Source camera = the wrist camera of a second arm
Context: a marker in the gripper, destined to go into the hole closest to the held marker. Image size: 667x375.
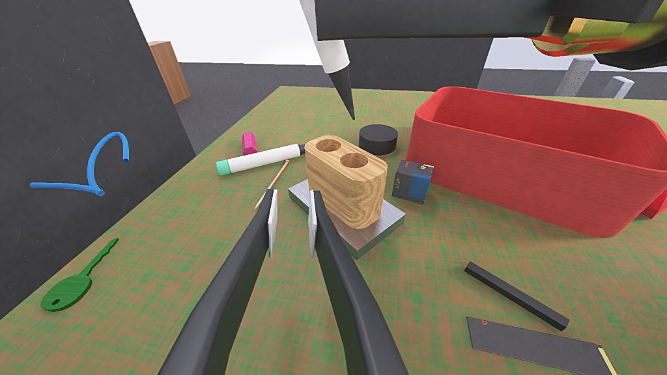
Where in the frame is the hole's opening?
(354, 160)

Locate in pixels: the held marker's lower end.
(353, 119)

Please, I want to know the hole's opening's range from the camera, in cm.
18.3 cm

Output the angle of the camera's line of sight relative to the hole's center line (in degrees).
57

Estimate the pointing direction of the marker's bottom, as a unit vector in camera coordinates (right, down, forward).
[0.34, 0.70, 0.63]

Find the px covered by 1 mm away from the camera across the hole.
0.7

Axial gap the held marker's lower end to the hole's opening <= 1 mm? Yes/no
No

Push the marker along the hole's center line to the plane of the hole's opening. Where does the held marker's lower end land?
(352, 157)

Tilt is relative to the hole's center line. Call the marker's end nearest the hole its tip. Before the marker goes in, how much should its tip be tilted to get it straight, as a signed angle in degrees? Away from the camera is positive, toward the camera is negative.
-5°

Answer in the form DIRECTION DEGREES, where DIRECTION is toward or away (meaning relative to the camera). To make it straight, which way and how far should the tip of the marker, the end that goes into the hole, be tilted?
toward 5

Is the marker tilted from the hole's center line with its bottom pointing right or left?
Right

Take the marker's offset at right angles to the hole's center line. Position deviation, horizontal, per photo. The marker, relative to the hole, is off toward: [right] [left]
Left

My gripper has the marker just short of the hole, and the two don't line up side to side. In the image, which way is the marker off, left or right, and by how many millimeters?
Left, 1 mm

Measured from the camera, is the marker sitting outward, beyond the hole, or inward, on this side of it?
Outward

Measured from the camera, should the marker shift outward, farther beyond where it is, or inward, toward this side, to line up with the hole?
Inward

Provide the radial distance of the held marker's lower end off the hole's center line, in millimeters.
4
